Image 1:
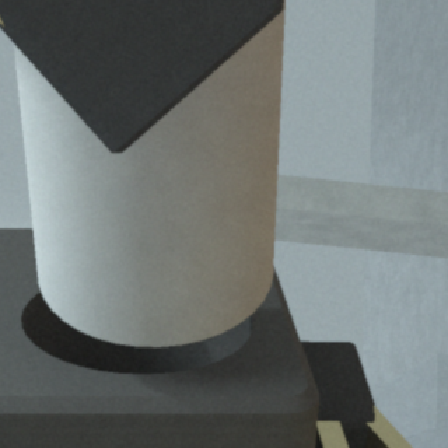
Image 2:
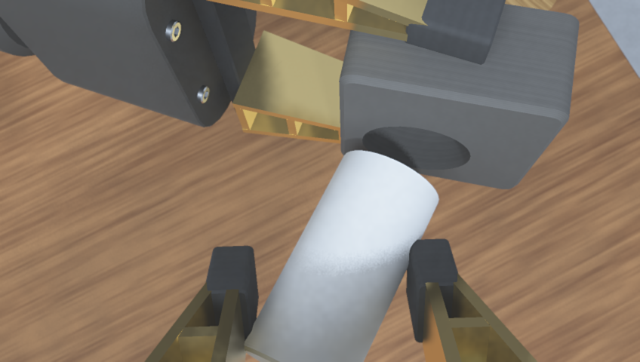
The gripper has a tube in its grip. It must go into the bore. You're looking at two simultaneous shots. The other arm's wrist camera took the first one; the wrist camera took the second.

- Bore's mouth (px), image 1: [136, 317]
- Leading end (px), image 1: [154, 267]
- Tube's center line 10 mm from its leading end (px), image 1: [152, 194]
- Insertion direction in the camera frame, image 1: [0.00, 0.92, 0.39]
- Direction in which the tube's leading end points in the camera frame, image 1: [0.06, 0.79, 0.61]
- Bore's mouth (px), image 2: [415, 149]
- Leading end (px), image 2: [389, 180]
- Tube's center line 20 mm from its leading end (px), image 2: [355, 249]
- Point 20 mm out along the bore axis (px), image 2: [401, 224]
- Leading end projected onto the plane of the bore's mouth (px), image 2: [396, 148]
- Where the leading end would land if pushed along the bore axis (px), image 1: [152, 336]
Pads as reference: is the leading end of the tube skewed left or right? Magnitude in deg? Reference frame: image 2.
29° right
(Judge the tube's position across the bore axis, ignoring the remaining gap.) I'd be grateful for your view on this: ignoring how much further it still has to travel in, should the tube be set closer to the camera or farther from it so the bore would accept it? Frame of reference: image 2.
closer
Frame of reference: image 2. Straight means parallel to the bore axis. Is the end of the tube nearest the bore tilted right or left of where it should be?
right
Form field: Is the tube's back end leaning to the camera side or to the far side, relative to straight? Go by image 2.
The back end leans 4° to the camera side.
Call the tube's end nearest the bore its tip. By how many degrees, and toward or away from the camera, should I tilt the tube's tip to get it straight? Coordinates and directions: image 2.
4 degrees, toward the camera.
